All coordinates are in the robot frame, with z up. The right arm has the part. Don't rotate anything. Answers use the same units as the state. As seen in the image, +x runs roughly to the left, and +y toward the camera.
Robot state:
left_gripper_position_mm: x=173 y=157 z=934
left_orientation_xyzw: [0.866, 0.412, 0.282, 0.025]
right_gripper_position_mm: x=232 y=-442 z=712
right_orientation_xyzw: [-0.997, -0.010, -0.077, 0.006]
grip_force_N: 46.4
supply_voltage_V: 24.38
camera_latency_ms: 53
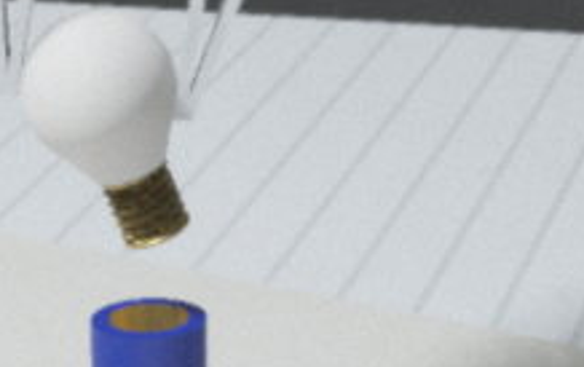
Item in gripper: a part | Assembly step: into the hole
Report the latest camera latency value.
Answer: 53 ms

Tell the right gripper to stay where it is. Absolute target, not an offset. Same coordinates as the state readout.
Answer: x=232 y=-442 z=712
